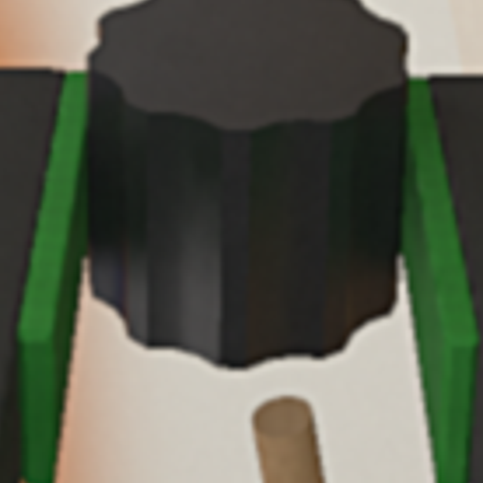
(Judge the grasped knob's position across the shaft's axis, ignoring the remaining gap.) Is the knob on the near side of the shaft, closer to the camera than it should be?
No
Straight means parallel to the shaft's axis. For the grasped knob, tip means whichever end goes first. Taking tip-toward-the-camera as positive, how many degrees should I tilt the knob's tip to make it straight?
2 degrees
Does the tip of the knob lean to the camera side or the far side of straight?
It leans to the far side, by 2°.
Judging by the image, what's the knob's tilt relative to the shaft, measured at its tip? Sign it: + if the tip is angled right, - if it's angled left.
-10°
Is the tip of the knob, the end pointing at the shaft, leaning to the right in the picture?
No
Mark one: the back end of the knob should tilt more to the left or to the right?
left
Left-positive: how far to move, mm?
-0.9 mm
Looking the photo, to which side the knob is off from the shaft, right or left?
Left
